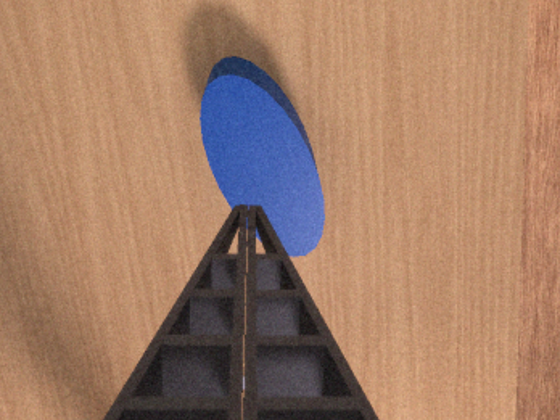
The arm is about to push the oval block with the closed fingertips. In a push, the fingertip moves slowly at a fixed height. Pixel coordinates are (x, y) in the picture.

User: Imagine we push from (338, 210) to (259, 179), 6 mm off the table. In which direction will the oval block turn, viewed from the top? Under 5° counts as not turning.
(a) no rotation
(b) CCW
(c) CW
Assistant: c
